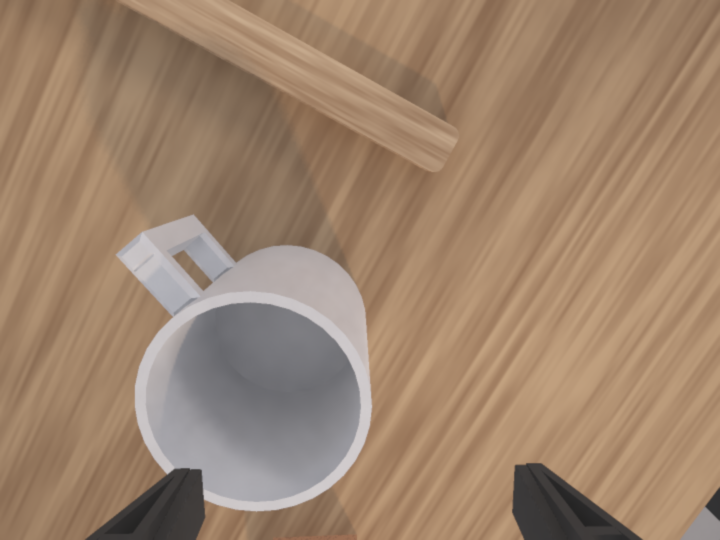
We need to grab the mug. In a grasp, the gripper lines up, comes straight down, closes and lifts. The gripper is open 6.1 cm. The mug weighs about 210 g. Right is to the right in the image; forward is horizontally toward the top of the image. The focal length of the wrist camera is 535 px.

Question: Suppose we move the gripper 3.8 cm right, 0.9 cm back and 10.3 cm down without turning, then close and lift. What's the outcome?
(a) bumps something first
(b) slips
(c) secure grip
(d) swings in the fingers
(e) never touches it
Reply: a

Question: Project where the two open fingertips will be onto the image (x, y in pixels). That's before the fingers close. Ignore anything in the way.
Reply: [376, 353] and [532, 351]

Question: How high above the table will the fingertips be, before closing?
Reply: 5.3 cm

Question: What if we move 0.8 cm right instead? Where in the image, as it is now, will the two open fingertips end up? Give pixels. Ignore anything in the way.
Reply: [242, 492] and [550, 487]

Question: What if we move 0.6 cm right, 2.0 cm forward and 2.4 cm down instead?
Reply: [253, 354] and [513, 350]
